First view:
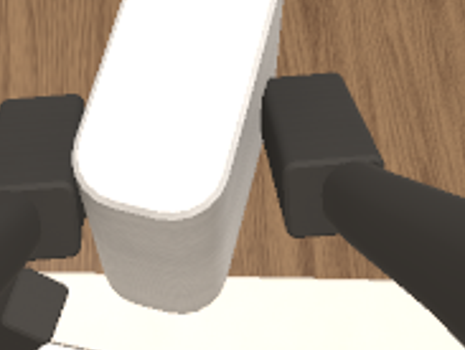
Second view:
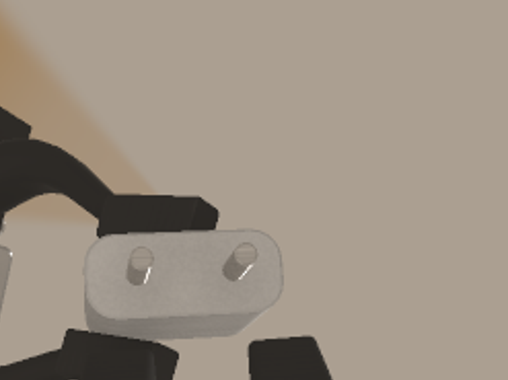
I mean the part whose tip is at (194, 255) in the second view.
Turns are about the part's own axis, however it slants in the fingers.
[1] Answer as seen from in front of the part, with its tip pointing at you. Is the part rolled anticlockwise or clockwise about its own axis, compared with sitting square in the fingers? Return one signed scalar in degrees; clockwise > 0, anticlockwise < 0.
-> -20
